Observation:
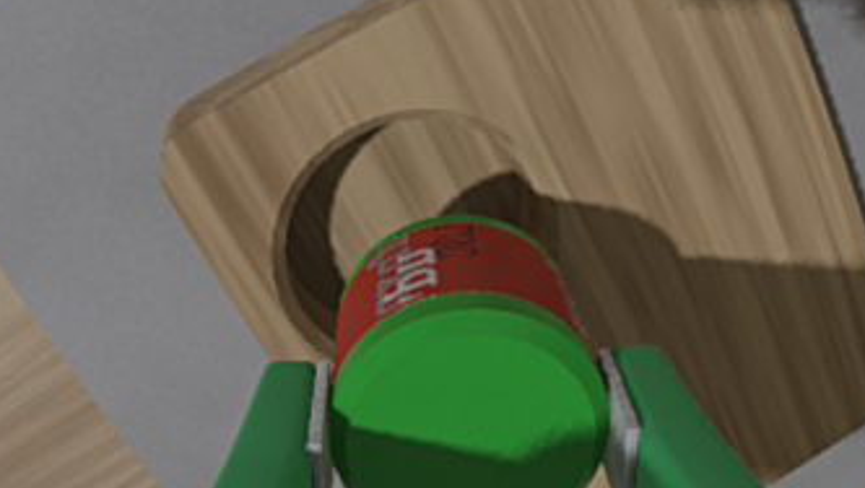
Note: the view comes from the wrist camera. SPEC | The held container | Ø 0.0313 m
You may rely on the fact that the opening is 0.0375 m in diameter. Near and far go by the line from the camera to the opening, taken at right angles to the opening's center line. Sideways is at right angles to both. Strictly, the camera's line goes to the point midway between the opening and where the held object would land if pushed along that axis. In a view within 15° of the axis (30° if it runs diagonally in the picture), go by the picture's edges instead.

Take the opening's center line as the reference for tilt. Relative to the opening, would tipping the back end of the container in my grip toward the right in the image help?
Yes

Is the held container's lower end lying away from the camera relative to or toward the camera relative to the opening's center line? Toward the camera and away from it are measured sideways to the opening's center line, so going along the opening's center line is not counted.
away

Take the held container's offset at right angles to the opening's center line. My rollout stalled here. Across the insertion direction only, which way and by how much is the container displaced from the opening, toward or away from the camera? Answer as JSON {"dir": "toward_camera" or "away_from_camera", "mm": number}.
{"dir": "away_from_camera", "mm": 6.9}

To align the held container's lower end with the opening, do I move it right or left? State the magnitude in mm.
left, 0.4 mm

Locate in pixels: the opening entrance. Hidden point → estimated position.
(419, 251)

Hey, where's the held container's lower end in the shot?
(454, 317)

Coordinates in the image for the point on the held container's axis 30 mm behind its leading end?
(470, 436)

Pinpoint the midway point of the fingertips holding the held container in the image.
(464, 399)

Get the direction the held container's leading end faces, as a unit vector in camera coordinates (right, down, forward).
[0.00, -0.28, 0.96]

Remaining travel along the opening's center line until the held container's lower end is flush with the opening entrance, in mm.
9.3 mm

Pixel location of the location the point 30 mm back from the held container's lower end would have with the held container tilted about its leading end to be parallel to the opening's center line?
(512, 431)

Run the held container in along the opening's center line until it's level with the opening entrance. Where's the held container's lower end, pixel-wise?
(441, 289)
